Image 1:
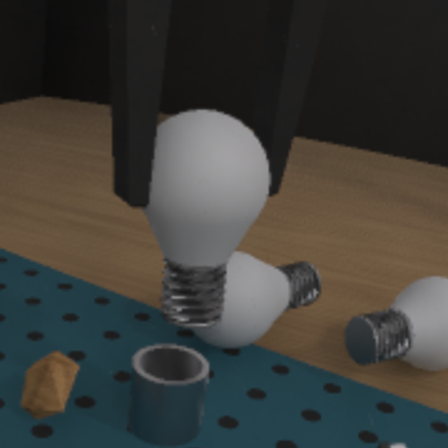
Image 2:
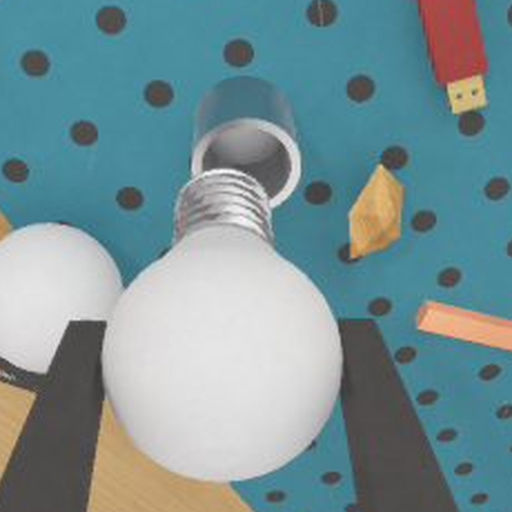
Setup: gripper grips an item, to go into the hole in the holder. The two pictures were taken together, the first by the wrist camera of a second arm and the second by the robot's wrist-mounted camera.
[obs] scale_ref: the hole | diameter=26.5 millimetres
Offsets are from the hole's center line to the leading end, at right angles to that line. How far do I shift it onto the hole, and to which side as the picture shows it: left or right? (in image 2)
6.9 mm to the right
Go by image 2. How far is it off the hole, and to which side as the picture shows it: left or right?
6.9 mm to the left
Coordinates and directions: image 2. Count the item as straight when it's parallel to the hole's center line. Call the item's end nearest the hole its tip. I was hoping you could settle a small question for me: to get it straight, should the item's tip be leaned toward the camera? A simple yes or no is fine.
No
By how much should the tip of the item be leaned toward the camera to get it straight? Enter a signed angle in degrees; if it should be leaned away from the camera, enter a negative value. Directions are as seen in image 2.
-4°
